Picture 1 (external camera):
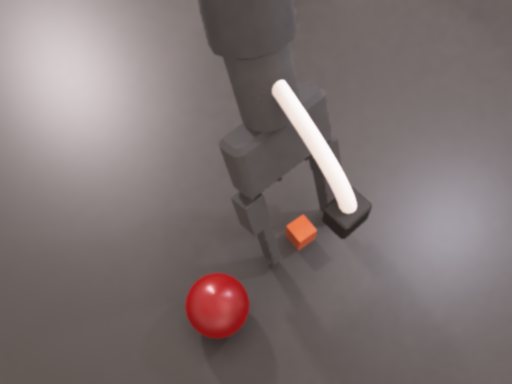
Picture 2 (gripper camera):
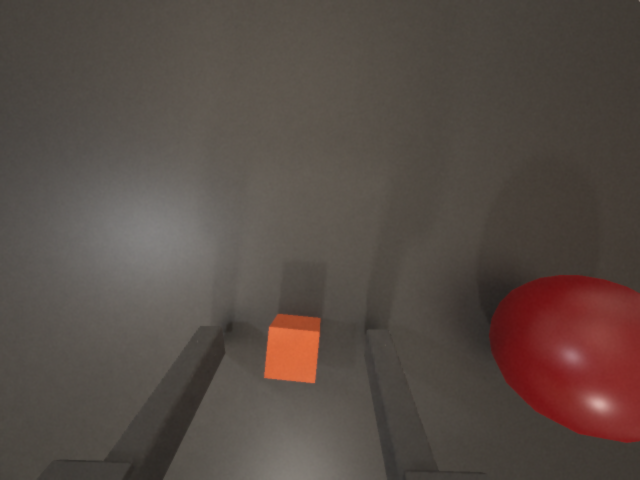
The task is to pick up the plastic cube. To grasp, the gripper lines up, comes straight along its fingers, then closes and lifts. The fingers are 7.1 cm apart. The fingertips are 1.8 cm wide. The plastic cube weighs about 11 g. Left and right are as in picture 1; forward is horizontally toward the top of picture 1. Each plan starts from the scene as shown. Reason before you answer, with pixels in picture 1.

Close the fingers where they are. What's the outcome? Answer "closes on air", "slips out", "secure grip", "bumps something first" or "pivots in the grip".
Open fingertips: [277, 254] and [325, 214]
Their height above the table: 0.9 cm
Way in: clear.
The fingers overlap it by 1.8 cm from their tips.
Width at the pads: 2.3 cm
Once gripped, the pads press on it head-on.
Weight: about 11 g
Center of mass: [300, 232]
The pads can hold that.
Answer: secure grip

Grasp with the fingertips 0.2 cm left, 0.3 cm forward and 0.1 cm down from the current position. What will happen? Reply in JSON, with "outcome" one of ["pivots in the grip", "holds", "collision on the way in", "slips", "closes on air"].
Open fingertips: [275, 252] and [323, 212]
Their height above the table: 0.9 cm
Way in: clear.
The fingers overlap it by 1.7 cm from their tips.
Width at the pads: 2.3 cm
Once gripped, the pads press on it head-on.
Weight: about 11 g
Center of mass: [300, 232]
The pads can hold that.
Answer: {"outcome": "holds"}

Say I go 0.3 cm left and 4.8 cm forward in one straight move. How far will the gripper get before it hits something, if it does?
Path of the gripper's tip: [301, 234] to [297, 194]
Height above the table: 0.9 cm to 0.9 cm
Nothing is in the way.
Answer: All the way

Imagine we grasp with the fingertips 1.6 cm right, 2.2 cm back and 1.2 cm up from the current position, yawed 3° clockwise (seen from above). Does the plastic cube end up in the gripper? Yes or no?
Open fingertips: [292, 268] and [343, 229]
Their height above the table: 2.1 cm
Way in: clear.
Between the pads: nothing. They close 0.6 cm to the side of it.
Answer: No

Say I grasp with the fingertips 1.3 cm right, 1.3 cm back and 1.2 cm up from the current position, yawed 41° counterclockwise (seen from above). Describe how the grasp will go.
Open fingertips: [312, 272] and [318, 210]
Their height above the table: 2.2 cm
Way in: clear.
The fingers overlap it by 0.5 cm from their tips.
They meet a corner or a slope.
That's too steep for friction to hold.
Answer: It slips out as the fingers close.

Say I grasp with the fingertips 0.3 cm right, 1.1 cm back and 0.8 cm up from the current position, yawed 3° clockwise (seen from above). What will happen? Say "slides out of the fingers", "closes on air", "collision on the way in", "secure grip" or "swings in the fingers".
Open fingertips: [279, 260] and [330, 222]
Their height above the table: 1.7 cm
Way in: clear.
The fingers overlap it by 0.9 cm from their tips.
Width at the pads: 2.3 cm
Once gripped, the pads press on it head-on.
Weight: about 11 g
Center of mass: [300, 232]
The pads can hold that.
Answer: secure grip

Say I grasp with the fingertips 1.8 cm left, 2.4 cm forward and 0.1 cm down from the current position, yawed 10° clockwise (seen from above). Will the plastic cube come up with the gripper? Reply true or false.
Open fingertips: [257, 229] and [311, 199]
Their height above the table: 0.9 cm
Way in: clear.
Between the pads: nothing. They close 0.8 cm to the side of it.
Answer: false

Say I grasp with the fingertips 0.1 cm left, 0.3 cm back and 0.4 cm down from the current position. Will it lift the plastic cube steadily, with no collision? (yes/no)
Open fingertips: [276, 258] and [324, 218]
Their height above the table: 0.5 cm
Way in: clear.
The fingers overlap it by 2.2 cm from their tips.
Width at the pads: 2.2 cm
Once gripped, the pads press on it head-on.
Weight: about 11 g
Center of mass: [300, 232]
The pads can hold that.
Answer: yes
